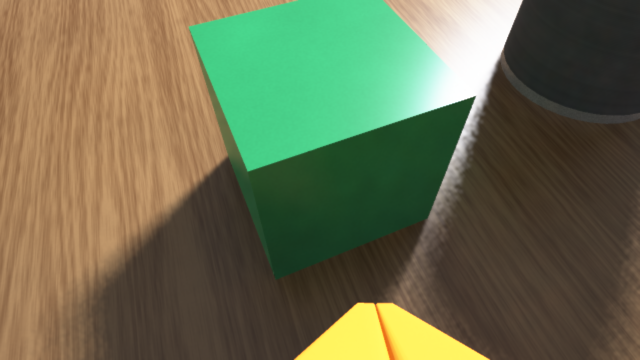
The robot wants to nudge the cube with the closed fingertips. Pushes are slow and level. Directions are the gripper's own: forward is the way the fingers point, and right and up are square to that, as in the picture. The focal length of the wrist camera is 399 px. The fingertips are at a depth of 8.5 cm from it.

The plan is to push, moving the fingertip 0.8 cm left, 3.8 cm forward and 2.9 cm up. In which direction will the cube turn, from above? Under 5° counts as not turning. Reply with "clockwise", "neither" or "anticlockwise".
neither
